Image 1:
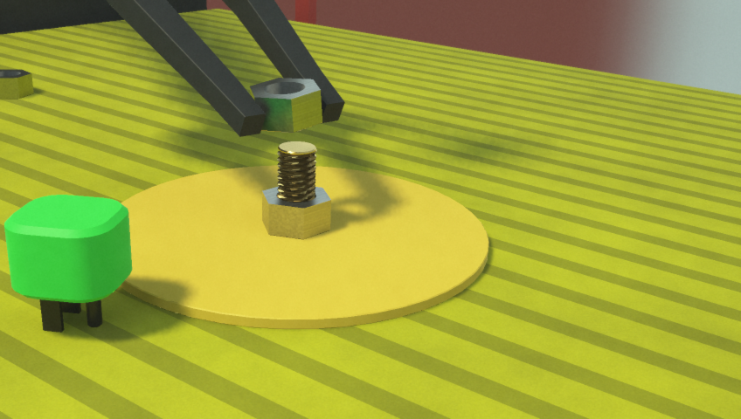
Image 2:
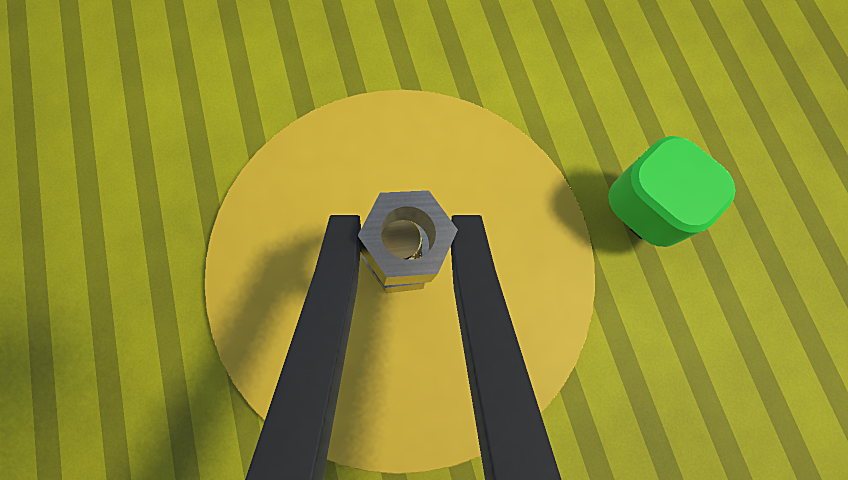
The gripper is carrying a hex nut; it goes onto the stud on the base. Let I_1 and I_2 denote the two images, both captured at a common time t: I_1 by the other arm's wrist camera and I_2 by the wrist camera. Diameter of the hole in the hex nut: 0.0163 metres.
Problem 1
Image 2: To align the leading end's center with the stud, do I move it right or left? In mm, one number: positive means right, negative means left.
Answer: -2

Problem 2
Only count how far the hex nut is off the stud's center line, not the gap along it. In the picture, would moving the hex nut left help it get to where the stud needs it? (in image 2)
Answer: Yes

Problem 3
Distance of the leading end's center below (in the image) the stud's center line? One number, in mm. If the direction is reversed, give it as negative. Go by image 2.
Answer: 5

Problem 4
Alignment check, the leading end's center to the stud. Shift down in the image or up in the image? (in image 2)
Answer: up
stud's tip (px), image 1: (297, 146)
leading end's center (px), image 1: (287, 120)
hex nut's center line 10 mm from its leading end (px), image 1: (285, 96)
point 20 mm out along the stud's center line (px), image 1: (297, 97)
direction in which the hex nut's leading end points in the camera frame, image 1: [0.04, 0.90, 0.43]
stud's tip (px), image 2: (399, 238)
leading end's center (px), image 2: (403, 244)
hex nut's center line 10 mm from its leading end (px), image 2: (407, 235)
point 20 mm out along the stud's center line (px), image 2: (397, 221)
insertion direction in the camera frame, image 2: [0.00, 0.27, 0.96]
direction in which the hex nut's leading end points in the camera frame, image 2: [-0.11, 0.27, 0.96]
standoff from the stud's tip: 10 mm
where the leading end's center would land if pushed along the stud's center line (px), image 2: (404, 251)
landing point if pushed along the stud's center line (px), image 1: (287, 144)

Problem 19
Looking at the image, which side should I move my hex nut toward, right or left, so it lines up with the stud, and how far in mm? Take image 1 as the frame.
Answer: Right, 4 mm

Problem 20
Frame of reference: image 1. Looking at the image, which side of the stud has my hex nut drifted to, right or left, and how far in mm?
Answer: Left, 4 mm

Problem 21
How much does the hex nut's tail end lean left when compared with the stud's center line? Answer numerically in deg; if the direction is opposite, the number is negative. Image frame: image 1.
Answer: 5
